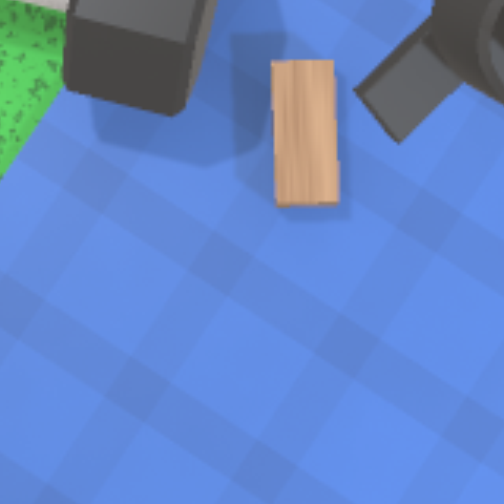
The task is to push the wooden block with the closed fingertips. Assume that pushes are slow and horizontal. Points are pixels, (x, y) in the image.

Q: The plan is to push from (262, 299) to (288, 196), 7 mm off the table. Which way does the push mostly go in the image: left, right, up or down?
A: up

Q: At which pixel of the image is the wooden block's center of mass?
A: (304, 133)

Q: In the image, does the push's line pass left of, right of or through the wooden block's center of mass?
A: Through it

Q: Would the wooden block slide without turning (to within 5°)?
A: Yes.
